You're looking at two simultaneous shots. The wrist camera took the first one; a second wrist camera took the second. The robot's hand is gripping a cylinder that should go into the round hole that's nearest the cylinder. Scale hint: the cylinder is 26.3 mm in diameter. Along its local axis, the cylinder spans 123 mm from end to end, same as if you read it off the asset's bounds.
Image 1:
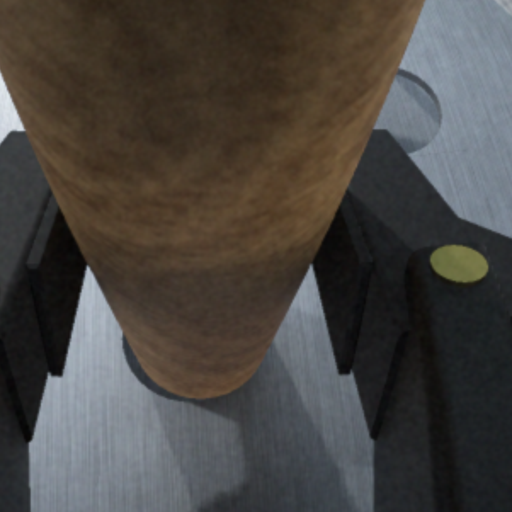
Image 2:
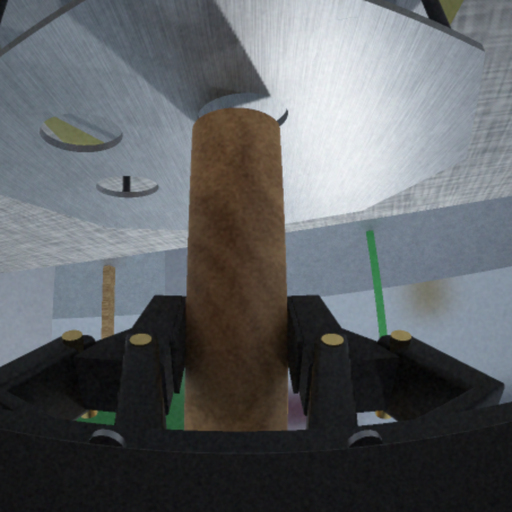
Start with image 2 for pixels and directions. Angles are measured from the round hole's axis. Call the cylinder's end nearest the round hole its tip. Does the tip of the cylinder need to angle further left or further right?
Further left
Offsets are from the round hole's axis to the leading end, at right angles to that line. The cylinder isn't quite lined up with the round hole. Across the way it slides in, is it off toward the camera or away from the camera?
toward
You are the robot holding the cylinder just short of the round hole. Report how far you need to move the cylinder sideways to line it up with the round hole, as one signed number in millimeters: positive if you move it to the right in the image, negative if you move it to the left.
+2 mm
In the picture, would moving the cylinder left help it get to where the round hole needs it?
No
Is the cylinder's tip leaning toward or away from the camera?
It's leaning away from the camera.
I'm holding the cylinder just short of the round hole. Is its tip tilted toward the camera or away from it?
Away from the camera.
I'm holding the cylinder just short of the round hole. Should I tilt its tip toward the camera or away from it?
Toward the camera.
